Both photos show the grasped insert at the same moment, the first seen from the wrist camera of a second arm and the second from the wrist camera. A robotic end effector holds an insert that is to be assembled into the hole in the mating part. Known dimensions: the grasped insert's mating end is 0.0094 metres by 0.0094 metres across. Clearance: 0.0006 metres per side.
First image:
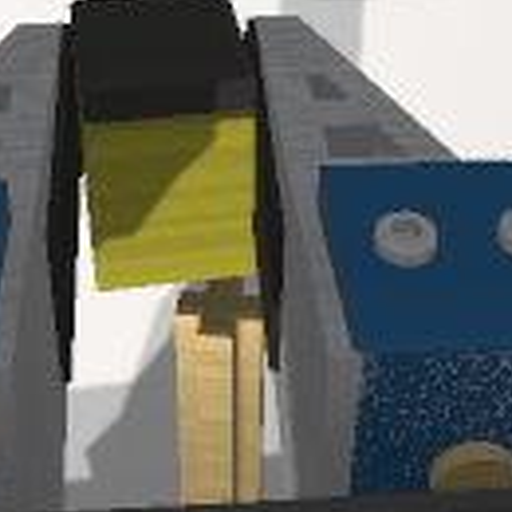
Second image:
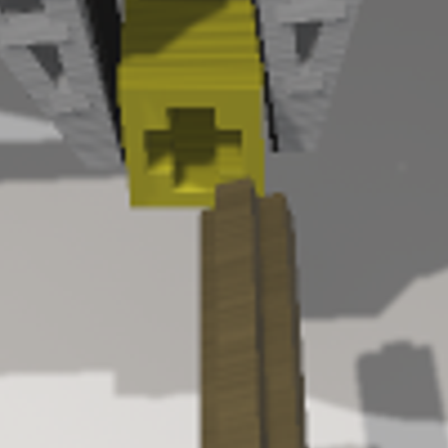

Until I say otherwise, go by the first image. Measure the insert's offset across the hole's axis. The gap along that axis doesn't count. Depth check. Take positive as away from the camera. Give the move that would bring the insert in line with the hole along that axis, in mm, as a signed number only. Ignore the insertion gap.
-1.0
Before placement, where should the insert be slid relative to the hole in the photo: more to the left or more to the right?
It should be slid more to the left.
